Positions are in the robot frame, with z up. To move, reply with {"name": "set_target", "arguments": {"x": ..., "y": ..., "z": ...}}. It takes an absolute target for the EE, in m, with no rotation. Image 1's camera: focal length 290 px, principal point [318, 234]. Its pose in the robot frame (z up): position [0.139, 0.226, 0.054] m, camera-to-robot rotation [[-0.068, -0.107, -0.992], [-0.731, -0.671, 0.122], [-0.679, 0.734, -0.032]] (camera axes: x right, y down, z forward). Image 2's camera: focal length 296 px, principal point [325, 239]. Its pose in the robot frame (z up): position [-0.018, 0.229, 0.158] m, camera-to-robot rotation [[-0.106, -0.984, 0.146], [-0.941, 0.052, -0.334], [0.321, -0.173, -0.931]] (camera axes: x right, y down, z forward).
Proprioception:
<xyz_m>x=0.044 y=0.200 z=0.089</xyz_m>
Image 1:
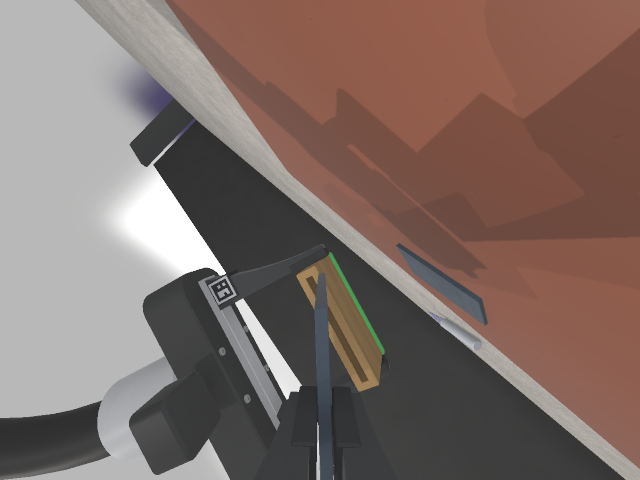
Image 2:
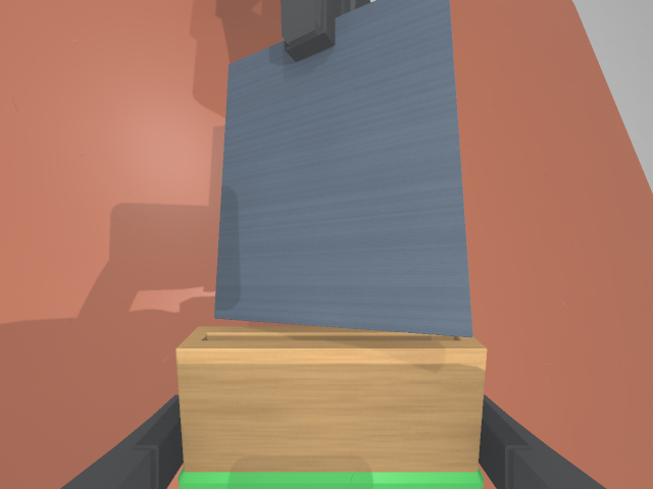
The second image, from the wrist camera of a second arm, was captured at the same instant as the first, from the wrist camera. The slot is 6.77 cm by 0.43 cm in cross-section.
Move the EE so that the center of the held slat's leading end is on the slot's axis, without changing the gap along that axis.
{"name": "set_target", "arguments": {"x": 0.045, "y": 0.195, "z": 0.085}}
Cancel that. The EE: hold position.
{"name": "set_target", "arguments": {"x": 0.044, "y": 0.200, "z": 0.089}}
